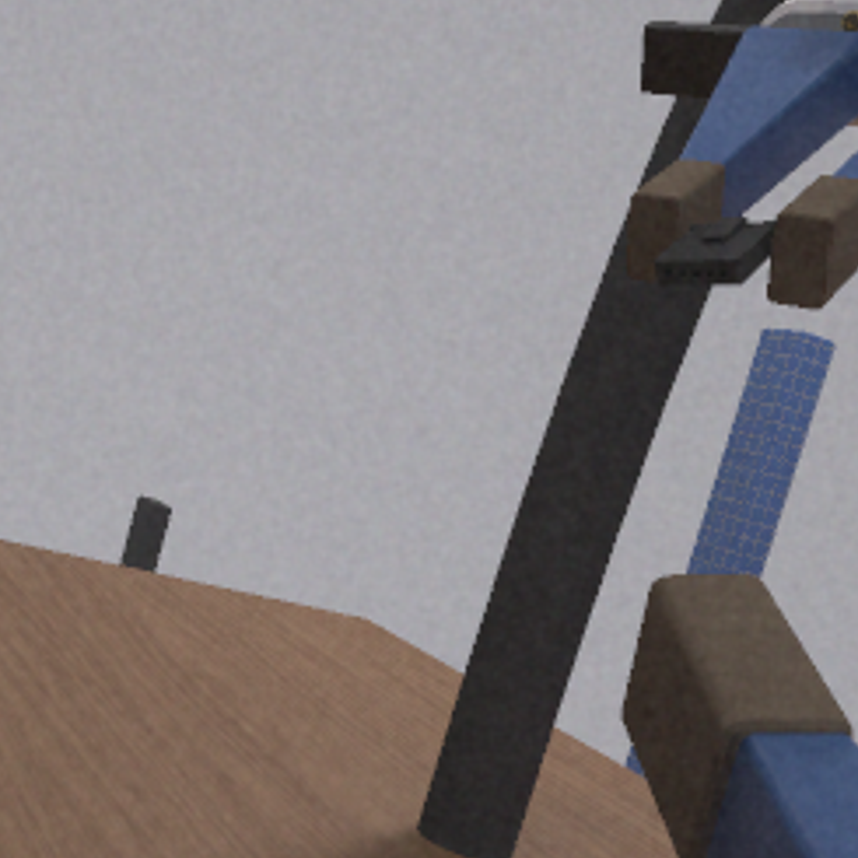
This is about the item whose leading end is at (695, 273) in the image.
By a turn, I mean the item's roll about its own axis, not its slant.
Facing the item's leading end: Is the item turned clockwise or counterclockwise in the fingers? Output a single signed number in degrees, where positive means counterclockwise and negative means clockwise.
10
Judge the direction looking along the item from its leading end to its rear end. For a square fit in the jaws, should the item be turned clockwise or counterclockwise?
Clockwise
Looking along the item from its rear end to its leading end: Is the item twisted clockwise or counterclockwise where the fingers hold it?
Clockwise
